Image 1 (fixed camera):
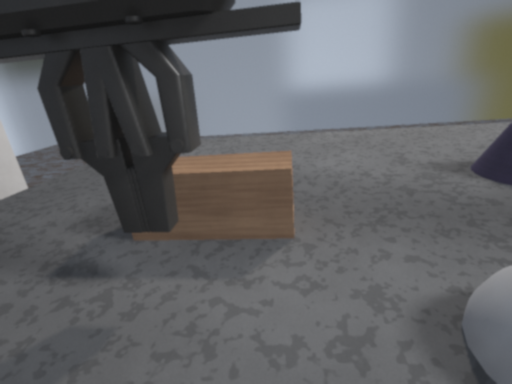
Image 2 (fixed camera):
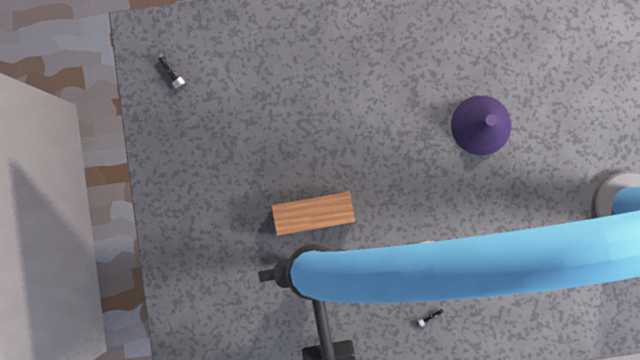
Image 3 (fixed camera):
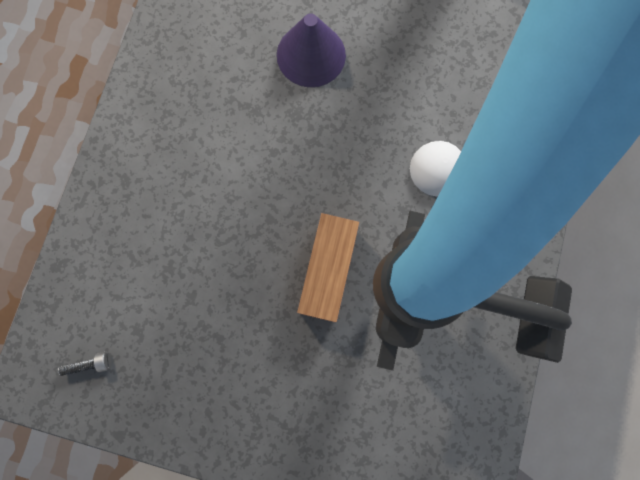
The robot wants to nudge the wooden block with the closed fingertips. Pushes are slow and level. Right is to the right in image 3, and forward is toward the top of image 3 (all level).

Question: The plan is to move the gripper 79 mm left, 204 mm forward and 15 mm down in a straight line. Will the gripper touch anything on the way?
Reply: Yes
